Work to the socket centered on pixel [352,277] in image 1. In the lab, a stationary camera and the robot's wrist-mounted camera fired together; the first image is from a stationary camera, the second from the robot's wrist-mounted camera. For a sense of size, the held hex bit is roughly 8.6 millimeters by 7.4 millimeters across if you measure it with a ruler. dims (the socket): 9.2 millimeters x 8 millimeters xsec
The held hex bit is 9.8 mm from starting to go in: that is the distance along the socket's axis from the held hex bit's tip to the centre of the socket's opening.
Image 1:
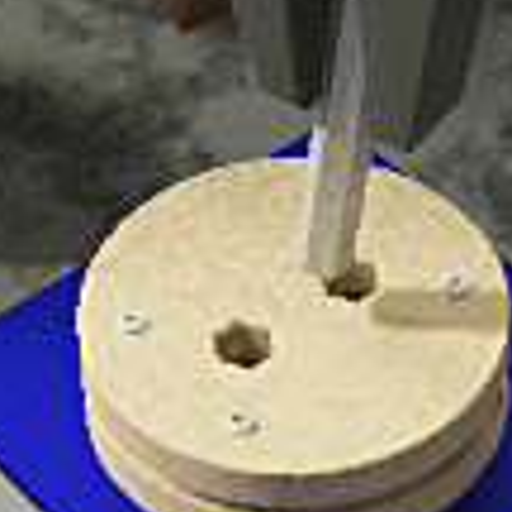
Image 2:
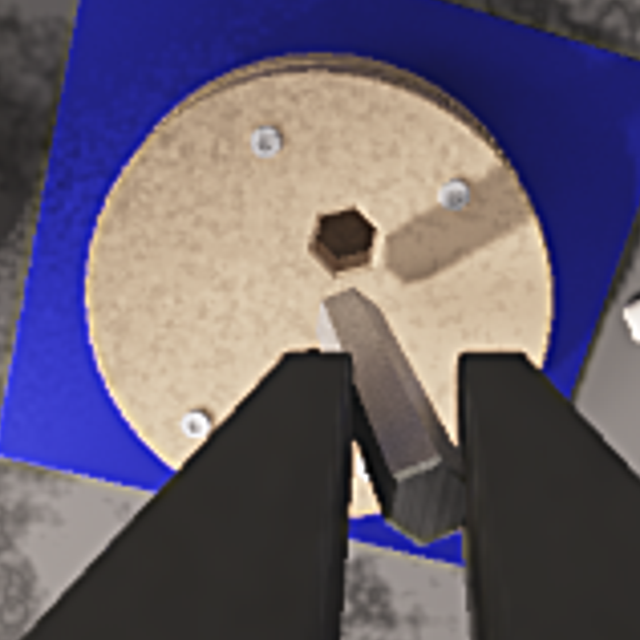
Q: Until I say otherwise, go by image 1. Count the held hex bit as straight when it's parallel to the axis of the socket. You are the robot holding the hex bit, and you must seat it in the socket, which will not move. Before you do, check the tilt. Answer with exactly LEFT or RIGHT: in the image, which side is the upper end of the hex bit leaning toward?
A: RIGHT
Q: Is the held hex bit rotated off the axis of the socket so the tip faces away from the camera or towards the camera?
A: Away
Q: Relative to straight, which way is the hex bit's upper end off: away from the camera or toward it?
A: Its upper end is off toward the camera.
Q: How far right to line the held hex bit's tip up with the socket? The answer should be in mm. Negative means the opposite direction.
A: 4.2
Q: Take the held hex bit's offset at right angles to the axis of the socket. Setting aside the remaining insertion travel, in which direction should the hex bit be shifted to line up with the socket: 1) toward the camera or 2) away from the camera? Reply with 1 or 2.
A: 2
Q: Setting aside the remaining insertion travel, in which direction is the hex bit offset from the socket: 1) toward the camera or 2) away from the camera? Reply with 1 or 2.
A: 1
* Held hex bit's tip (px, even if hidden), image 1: (323, 260)
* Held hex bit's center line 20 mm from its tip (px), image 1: (339, 163)
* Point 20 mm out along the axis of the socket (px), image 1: (351, 178)
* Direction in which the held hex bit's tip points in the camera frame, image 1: [-0.14, 0.68, 0.72]
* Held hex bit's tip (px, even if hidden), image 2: (347, 318)
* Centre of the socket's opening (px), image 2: (346, 241)
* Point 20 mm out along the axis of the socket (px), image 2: (346, 286)
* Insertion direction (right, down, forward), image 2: [-0.04, -0.40, 0.91]
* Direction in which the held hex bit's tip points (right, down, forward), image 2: [-0.16, -0.36, 0.92]
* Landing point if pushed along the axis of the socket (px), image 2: (347, 295)
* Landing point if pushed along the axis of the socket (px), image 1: (324, 307)
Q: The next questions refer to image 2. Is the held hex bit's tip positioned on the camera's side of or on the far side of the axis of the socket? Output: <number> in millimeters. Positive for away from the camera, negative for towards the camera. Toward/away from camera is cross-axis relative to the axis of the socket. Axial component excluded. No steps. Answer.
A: 7.3
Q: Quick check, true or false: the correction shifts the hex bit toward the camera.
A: True
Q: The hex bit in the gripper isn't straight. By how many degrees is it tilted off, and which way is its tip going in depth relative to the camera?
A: 3°, tip away from the camera
